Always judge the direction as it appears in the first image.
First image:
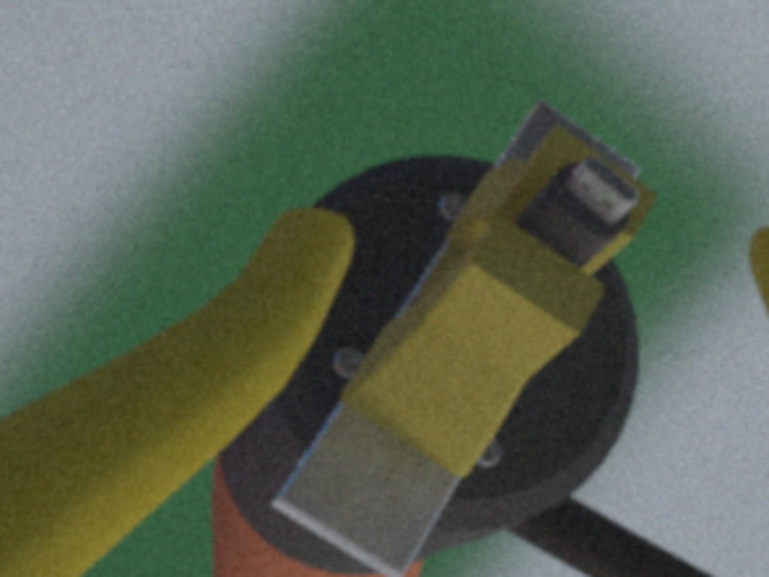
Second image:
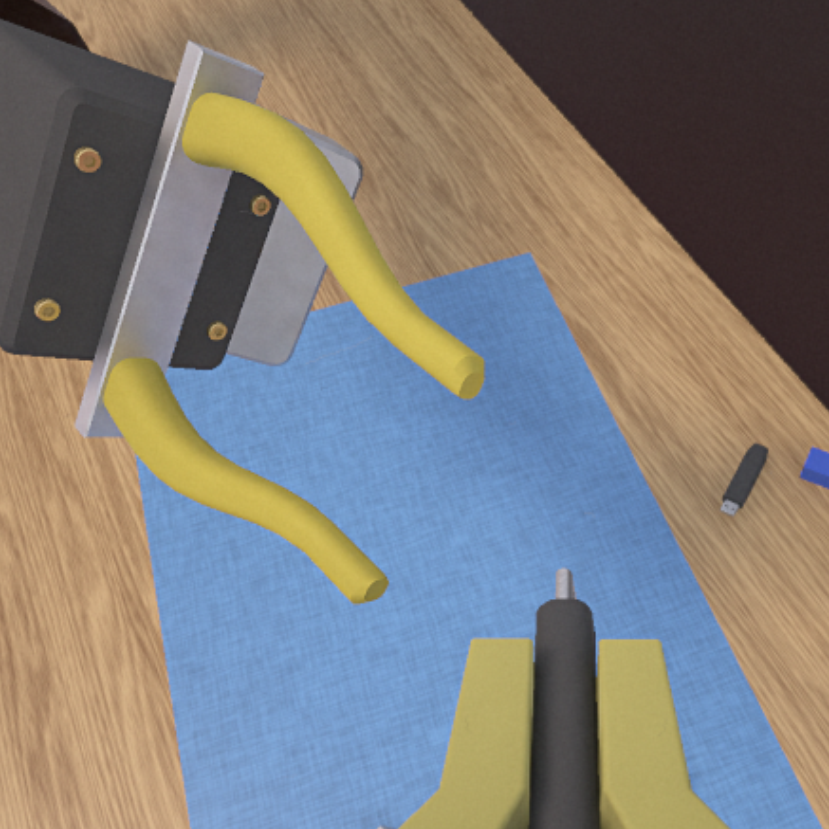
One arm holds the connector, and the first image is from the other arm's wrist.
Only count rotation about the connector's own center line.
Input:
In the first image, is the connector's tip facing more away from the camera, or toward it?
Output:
toward

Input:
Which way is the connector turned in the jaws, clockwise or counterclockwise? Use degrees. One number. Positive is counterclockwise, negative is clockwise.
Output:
-7

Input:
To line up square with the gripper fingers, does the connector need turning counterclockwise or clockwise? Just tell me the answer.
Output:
counterclockwise

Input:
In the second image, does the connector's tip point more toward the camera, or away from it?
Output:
away
